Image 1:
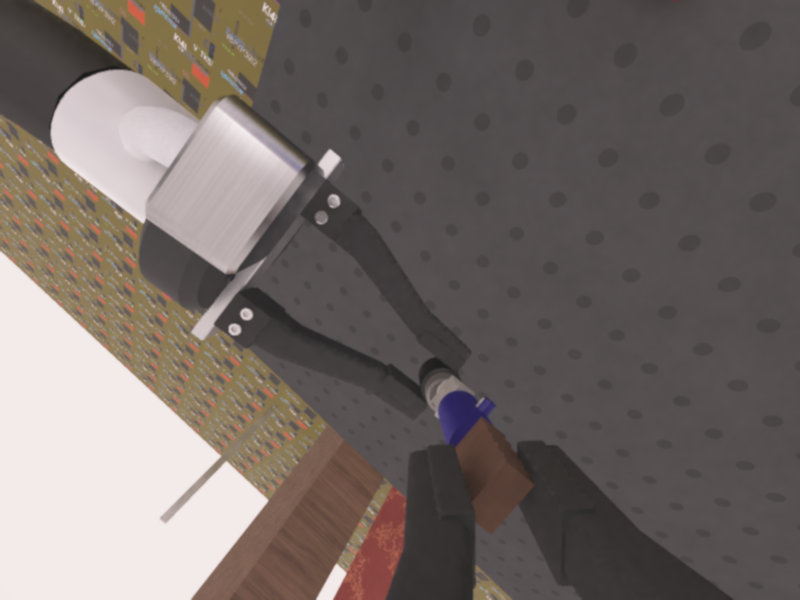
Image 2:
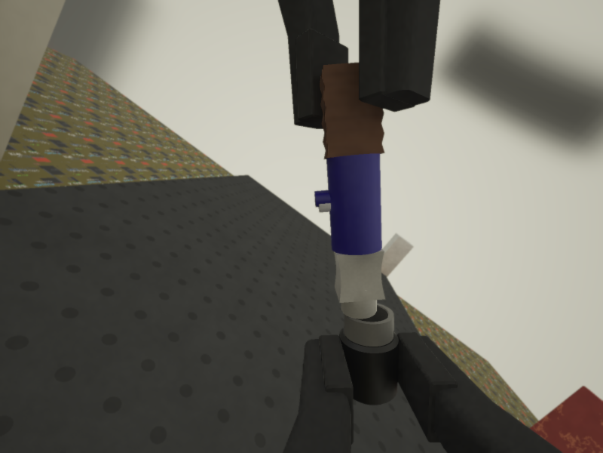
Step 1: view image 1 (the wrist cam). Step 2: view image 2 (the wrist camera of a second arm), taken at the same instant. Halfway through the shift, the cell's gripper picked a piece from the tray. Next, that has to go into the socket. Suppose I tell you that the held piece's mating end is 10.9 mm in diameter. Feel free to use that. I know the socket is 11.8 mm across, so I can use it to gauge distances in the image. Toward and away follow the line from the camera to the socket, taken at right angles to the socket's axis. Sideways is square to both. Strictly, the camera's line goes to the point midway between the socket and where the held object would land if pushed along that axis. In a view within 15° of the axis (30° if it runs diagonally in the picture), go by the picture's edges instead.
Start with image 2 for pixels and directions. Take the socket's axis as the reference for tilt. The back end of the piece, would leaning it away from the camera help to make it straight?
Yes

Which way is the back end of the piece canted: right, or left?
It's canted left.

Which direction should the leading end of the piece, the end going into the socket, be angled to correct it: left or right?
left

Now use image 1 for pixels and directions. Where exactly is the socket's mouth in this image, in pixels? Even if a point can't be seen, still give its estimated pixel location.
(444,395)

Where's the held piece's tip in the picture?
(450,392)

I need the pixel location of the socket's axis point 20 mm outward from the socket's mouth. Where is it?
(452,419)

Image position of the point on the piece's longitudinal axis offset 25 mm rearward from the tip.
(461,416)

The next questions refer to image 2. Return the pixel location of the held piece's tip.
(358,309)

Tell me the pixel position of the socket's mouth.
(368,311)

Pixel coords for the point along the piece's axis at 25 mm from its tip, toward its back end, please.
(355,231)

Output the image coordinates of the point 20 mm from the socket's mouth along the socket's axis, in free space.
(368,248)

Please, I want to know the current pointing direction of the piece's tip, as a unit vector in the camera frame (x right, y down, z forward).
[0.08, 0.98, 0.20]

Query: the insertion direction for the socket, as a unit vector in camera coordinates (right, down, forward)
[0.03, 0.99, 0.14]

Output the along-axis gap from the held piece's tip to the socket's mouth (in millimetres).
1

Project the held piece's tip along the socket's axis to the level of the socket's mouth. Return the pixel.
(358,311)

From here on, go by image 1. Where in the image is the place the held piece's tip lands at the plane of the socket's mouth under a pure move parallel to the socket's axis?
(450,391)
